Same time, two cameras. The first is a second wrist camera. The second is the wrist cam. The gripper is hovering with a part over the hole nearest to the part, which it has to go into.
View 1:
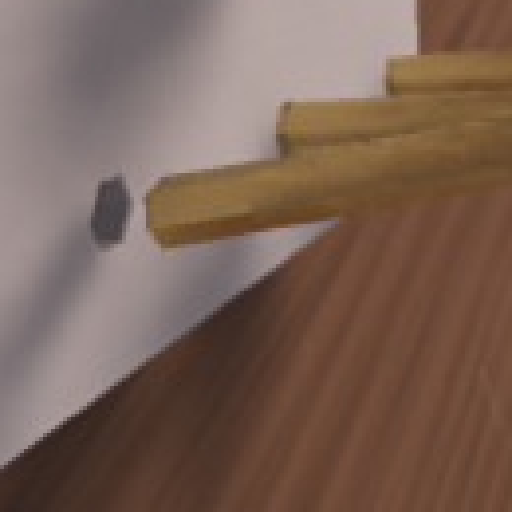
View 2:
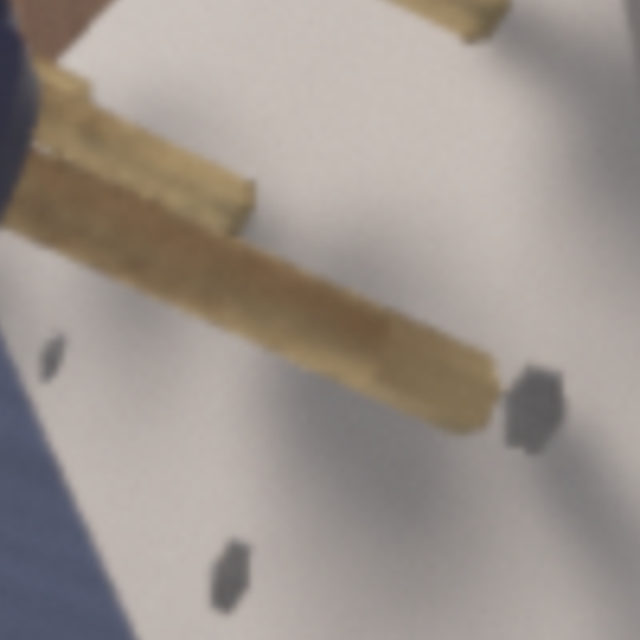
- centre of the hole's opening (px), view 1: [112, 214]
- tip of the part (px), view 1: [157, 214]
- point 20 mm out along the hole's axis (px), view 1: [316, 201]
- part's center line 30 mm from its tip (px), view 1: [465, 160]
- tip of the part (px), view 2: [480, 398]
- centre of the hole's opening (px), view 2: [532, 407]
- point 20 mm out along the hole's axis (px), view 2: [320, 305]
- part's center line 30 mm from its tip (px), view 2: [137, 241]
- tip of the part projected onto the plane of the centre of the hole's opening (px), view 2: [534, 424]
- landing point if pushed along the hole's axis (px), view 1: [104, 217]

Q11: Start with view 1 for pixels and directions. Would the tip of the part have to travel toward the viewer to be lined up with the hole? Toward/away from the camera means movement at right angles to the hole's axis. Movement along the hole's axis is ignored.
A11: no

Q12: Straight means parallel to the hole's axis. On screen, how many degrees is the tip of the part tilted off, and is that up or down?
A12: 6.5°, down

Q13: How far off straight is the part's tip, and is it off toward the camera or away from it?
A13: 2.0°, toward the camera

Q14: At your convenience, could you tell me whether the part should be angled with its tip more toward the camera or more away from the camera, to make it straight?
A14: Away
